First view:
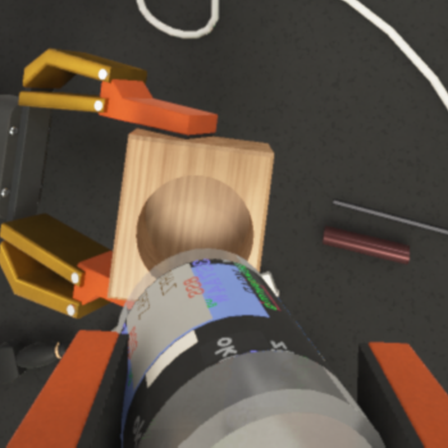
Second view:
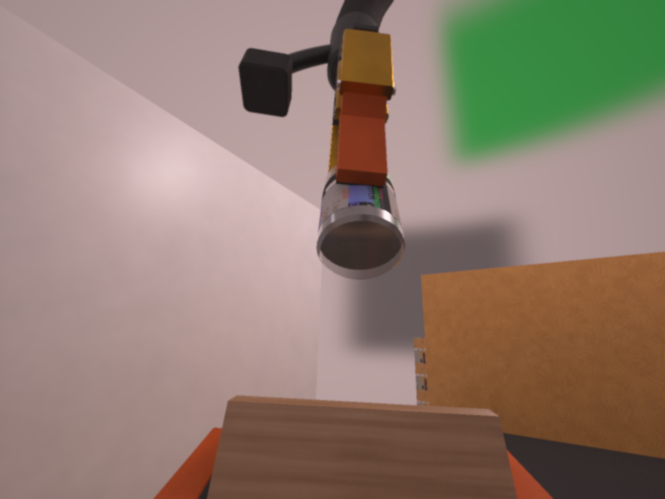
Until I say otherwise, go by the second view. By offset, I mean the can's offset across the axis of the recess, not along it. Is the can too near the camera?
No
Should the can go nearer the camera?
Yes
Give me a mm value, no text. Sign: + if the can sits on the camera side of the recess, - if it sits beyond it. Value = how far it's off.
-4
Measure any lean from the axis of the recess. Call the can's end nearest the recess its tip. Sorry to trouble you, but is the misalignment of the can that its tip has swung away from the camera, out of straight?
No
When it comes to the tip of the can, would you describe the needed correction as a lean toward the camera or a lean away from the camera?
Away
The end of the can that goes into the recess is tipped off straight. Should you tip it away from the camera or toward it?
away
